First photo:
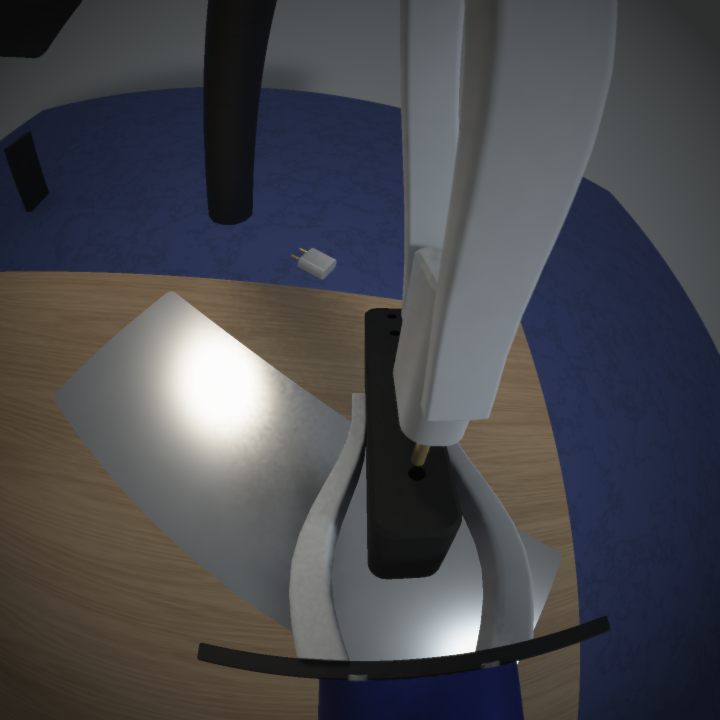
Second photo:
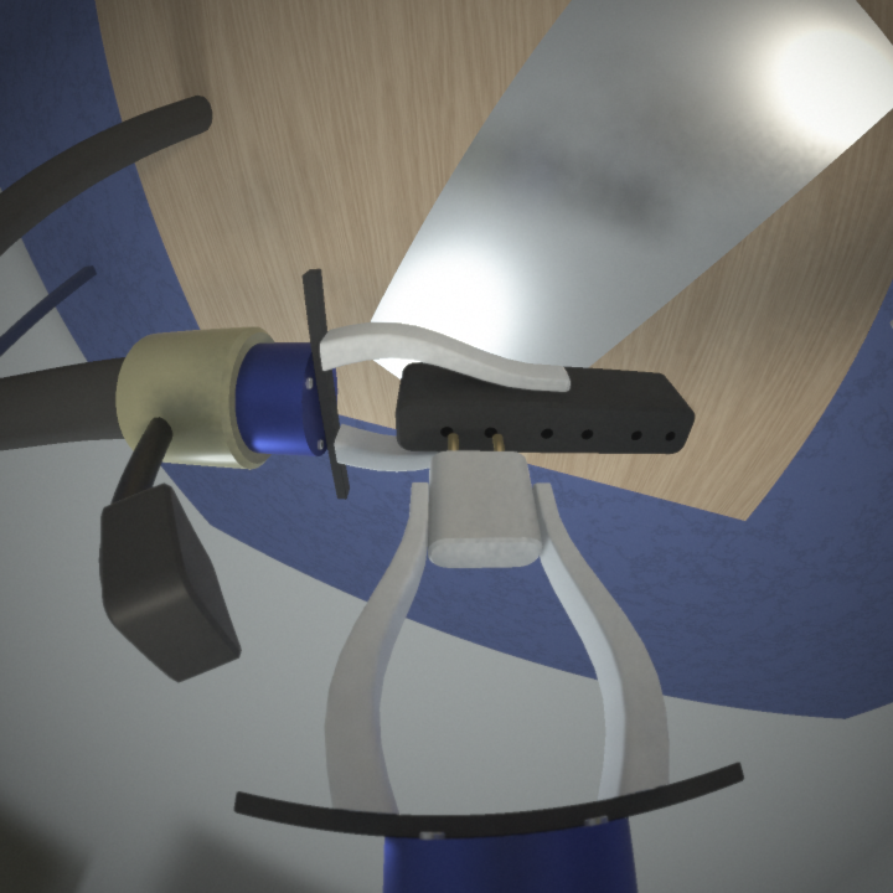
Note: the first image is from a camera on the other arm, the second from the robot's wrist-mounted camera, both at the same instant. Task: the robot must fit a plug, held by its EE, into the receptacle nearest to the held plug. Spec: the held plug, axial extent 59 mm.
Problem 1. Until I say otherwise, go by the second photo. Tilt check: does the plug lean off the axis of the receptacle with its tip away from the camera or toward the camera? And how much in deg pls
toward, 6°
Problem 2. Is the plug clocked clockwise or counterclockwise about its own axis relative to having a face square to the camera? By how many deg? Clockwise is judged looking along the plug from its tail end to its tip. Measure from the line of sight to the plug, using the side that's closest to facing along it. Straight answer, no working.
clockwise, 8°
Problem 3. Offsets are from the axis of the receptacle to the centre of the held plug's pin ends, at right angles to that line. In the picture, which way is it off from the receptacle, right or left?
right
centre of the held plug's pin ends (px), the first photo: (413, 439)
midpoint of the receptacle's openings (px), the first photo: (413, 451)
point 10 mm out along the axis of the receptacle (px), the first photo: (416, 430)
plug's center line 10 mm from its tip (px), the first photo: (420, 418)
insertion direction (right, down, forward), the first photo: [0.00, 0.83, 0.56]
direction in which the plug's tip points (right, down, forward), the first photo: [-0.10, 0.83, 0.55]
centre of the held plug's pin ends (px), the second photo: (475, 436)
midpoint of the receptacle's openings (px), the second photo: (468, 432)
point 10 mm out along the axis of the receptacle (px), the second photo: (470, 446)
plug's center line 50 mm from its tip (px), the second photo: (483, 534)
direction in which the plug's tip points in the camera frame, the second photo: [-0.01, -0.69, 0.72]
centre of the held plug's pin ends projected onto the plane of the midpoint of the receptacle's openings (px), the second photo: (475, 432)
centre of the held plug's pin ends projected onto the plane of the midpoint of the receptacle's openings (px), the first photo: (413, 445)
